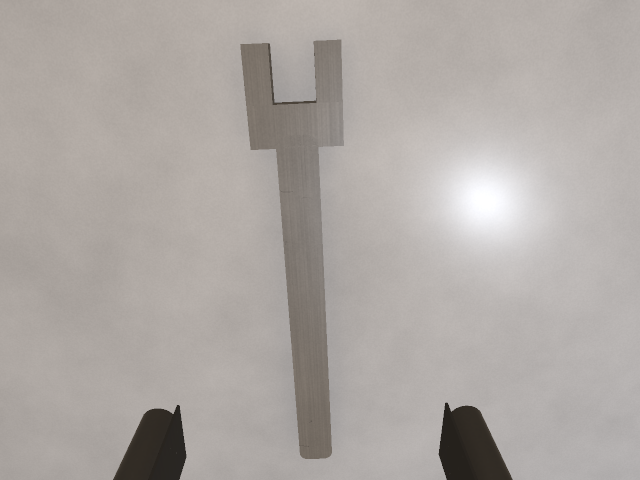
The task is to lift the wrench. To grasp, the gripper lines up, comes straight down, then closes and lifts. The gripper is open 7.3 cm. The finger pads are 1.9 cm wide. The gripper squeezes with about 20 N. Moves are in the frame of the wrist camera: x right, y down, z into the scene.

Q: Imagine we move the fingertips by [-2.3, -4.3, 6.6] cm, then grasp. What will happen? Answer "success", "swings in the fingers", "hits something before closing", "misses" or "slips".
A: success

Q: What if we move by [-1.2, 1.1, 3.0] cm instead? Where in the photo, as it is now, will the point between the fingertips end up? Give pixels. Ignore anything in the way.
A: [278, 426]

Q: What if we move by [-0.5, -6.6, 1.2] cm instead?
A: [296, 201]

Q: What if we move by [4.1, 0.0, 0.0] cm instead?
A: [456, 429]

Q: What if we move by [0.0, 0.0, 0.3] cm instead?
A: [313, 425]

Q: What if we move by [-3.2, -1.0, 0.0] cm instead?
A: [201, 393]

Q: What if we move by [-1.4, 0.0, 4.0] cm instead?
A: [277, 385]
